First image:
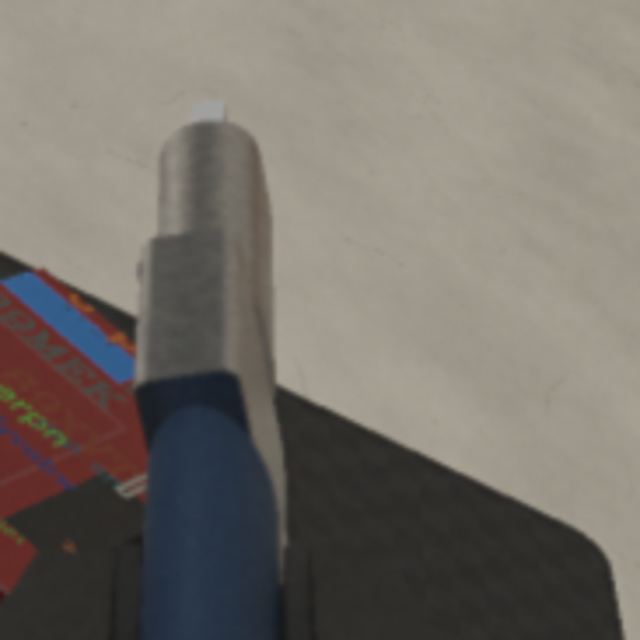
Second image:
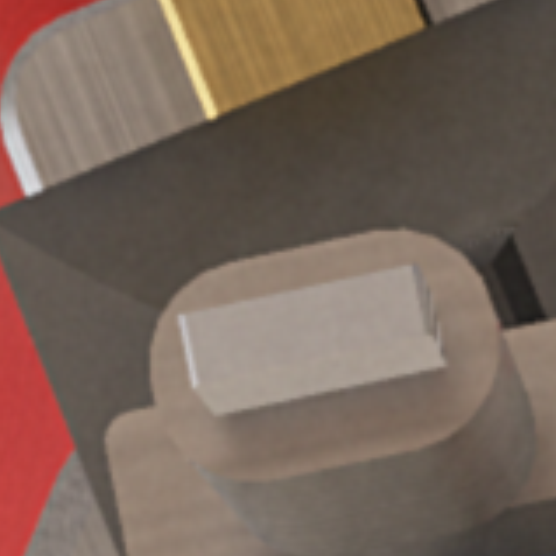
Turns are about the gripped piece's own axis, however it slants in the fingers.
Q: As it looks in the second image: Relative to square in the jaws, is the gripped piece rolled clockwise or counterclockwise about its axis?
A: clockwise

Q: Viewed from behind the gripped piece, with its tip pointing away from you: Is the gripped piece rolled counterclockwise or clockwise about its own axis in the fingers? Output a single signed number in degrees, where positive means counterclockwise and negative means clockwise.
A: 11

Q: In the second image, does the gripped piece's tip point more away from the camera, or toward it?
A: toward

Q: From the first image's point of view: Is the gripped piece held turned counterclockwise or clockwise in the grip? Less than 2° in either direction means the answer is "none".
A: counterclockwise

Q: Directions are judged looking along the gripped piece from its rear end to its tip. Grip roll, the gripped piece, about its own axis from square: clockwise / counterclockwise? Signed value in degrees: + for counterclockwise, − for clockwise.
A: 11
